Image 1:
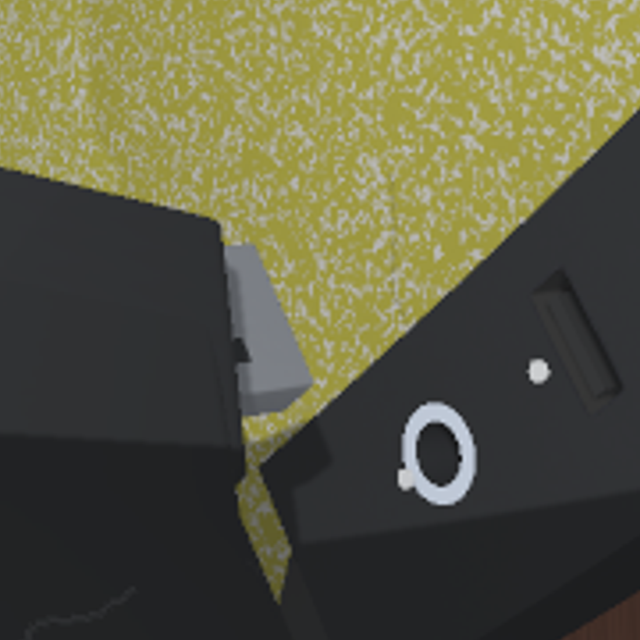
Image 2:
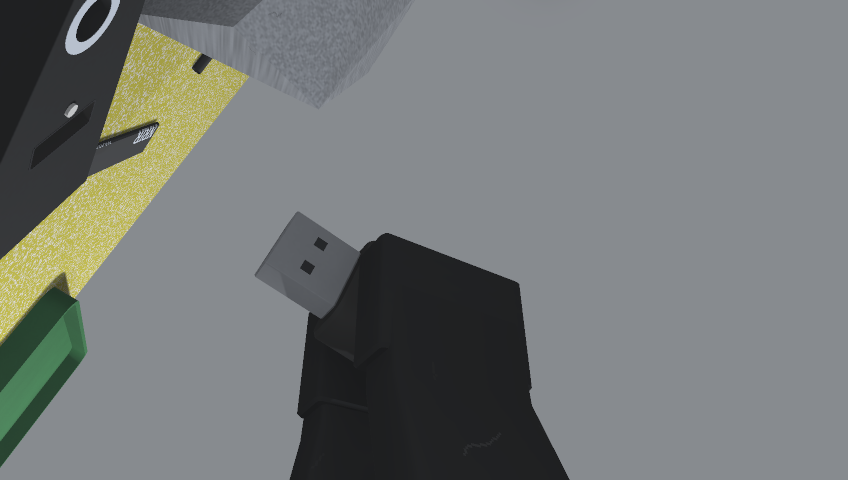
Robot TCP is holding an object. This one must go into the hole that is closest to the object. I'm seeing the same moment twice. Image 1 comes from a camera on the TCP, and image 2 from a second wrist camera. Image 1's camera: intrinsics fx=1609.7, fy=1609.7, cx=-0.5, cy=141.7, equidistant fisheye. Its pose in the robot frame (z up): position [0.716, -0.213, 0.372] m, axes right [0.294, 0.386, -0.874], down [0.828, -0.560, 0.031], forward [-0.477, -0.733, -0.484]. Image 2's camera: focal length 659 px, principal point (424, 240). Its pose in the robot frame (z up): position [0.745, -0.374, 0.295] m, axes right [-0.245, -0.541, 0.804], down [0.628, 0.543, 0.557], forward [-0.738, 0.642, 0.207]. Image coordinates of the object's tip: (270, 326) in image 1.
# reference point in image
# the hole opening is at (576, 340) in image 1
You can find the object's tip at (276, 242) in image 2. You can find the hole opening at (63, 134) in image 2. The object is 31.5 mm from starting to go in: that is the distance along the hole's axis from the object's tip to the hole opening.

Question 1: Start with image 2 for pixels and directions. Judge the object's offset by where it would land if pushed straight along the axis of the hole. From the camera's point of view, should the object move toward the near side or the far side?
Toward the near side.
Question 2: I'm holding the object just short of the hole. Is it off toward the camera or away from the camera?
It's off away from the camera.
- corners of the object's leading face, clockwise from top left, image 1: (255, 241), (317, 383), (285, 412), (226, 273)
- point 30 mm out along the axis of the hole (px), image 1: (308, 385)
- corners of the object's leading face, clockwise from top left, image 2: (298, 209), (264, 261), (253, 276), (286, 225)
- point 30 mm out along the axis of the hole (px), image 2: (253, 257)
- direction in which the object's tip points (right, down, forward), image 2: [-0.80, -0.56, -0.21]
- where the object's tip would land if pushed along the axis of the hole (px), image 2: (85, 117)
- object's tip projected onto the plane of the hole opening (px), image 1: (554, 288)
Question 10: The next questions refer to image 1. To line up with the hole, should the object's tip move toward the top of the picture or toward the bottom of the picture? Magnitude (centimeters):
0.5 cm down
